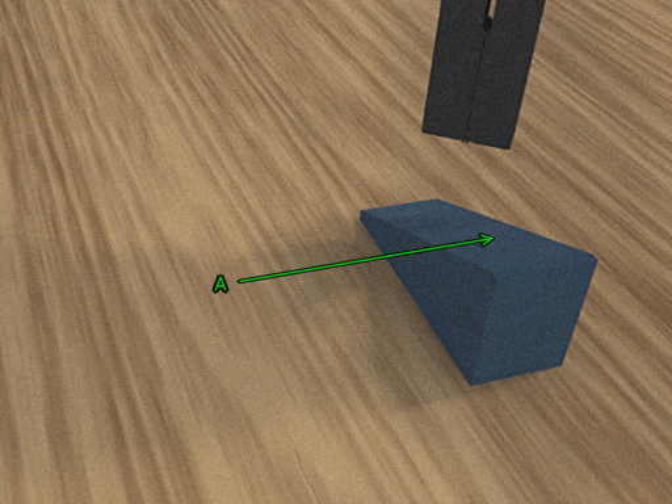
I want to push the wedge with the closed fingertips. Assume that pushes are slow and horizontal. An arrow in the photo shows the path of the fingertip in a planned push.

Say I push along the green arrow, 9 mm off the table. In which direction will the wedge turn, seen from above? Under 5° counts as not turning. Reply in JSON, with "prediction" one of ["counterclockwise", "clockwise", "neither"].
{"prediction": "clockwise"}
